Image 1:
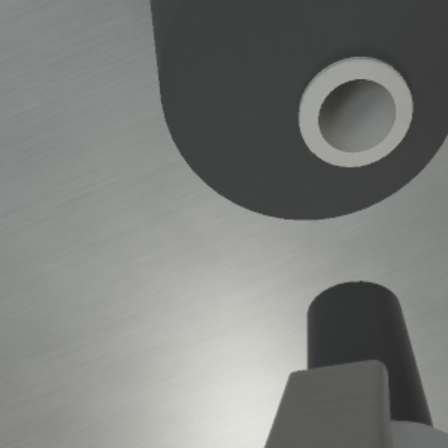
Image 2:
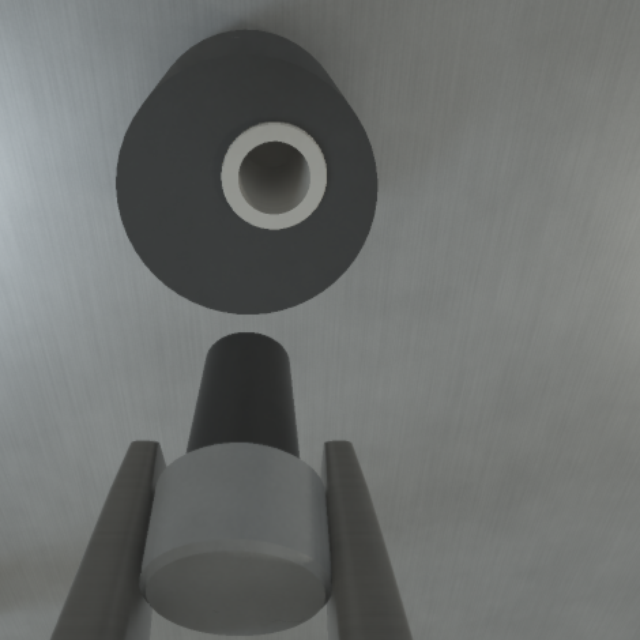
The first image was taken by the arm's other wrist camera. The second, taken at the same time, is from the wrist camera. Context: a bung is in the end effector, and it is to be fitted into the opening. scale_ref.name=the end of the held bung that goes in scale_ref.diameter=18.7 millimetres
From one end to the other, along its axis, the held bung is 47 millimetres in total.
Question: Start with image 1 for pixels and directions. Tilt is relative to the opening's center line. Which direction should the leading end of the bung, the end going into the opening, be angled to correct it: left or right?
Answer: left
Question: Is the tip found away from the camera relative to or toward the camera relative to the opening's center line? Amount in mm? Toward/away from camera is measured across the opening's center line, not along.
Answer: 7.5 mm toward
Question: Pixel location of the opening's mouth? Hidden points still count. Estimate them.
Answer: (357, 117)
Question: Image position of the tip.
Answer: (354, 314)
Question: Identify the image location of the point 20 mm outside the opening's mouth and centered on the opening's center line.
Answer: (379, 163)
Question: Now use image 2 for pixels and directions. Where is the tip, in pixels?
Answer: (247, 364)
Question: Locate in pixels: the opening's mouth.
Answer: (274, 179)
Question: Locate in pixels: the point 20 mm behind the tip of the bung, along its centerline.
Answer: (243, 444)
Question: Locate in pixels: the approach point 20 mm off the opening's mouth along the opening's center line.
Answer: (277, 204)
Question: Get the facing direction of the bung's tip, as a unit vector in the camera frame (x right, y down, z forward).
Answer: [0.00, -0.68, 0.73]
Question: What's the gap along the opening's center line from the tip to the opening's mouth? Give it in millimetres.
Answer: 66.0 mm
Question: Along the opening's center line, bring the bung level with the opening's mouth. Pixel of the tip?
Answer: (248, 234)
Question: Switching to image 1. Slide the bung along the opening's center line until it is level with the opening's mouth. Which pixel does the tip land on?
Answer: (287, 115)
